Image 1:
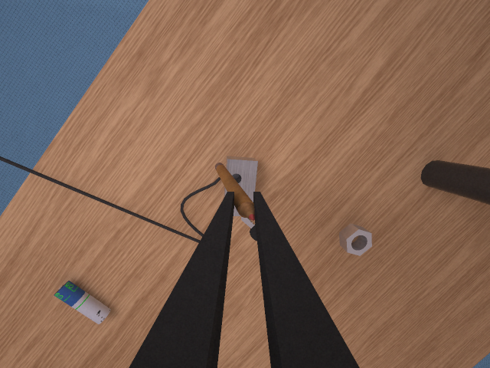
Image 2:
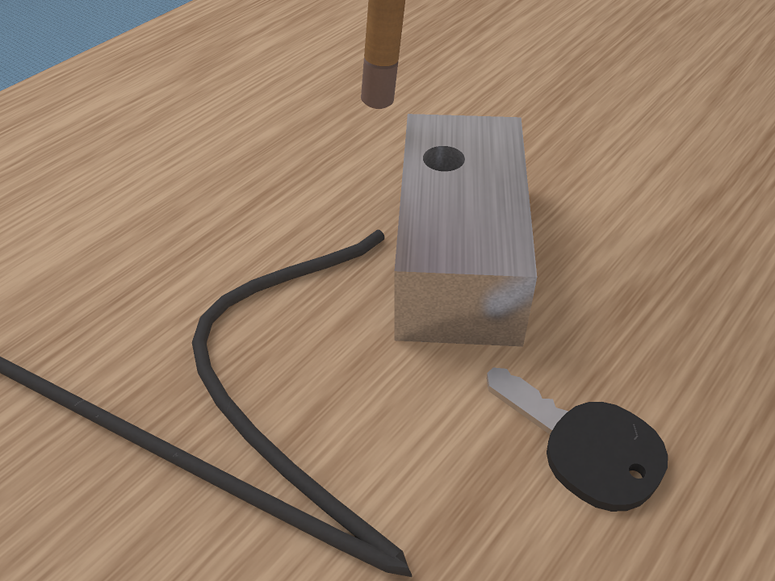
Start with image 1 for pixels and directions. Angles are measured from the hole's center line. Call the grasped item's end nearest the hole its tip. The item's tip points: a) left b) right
a

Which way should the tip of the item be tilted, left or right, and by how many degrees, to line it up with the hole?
Right, 5.9 degrees

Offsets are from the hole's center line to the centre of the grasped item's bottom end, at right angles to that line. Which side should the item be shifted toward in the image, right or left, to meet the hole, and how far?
Right, 19.7 mm

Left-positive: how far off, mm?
19.7 mm

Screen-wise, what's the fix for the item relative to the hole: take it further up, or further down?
Take it further down on the screen.

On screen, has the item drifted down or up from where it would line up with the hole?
Up

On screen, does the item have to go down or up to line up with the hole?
Down
